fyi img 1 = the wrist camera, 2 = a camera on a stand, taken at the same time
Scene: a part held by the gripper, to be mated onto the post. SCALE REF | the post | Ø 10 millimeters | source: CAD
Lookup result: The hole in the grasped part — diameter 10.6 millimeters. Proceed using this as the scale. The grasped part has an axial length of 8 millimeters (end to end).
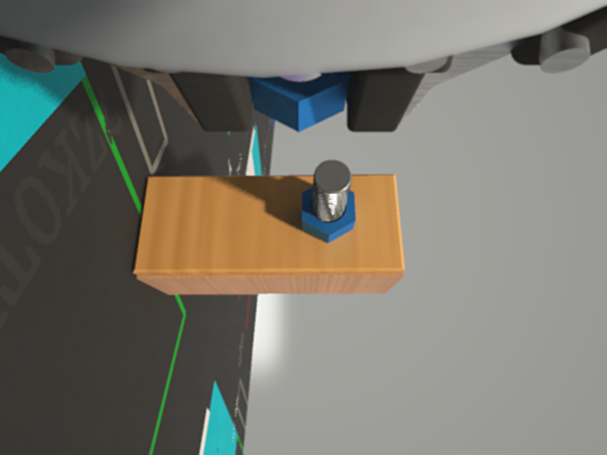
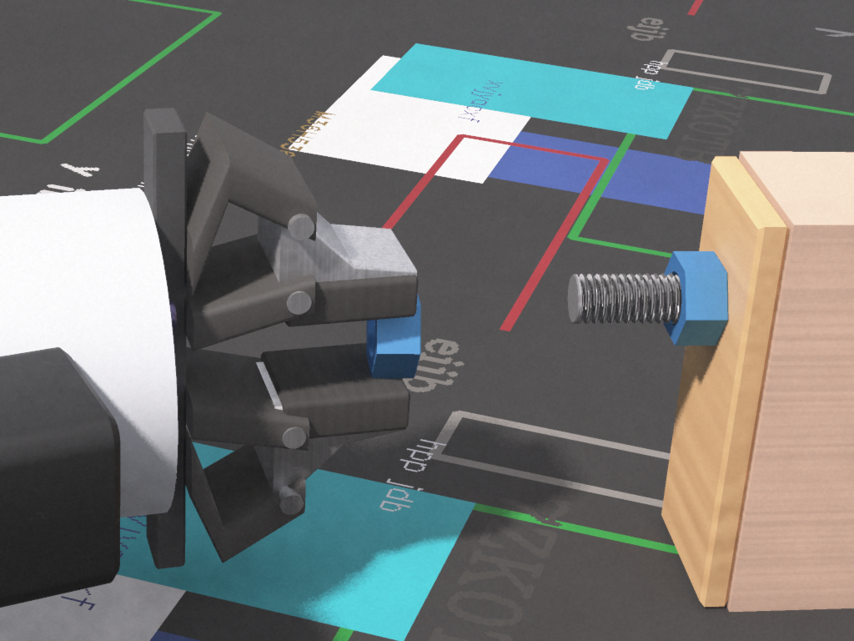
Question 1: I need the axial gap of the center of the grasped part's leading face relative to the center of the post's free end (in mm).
30.1

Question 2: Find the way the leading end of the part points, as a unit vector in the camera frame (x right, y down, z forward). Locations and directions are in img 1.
[0.00, 0.34, 0.94]

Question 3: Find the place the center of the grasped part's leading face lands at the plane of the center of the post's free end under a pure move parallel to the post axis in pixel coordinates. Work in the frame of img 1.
[301, 168]

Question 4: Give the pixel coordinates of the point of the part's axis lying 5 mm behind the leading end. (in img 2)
[389, 330]

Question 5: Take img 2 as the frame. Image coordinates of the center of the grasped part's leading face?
[415, 330]

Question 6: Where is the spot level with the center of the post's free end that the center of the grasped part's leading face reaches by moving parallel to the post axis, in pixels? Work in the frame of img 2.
[566, 329]

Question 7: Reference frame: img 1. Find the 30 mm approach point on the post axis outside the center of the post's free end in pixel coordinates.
[343, 99]

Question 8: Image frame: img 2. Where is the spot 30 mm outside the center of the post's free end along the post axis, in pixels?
[419, 299]

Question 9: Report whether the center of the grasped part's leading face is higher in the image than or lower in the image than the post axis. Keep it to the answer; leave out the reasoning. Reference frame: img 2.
Lower

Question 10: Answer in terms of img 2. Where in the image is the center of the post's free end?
[572, 298]

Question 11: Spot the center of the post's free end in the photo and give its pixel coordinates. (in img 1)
[332, 175]

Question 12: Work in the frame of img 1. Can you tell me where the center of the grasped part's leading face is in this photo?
[299, 89]

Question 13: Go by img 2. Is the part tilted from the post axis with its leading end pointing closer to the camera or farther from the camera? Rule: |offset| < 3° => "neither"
neither

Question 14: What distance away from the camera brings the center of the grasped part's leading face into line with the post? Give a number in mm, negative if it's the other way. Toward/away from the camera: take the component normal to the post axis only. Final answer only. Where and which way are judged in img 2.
-5.6

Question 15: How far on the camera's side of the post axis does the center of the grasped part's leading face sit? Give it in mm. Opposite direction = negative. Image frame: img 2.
-5.6

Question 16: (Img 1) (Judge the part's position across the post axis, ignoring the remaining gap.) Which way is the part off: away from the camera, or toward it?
away

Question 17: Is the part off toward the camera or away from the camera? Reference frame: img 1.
away from the camera
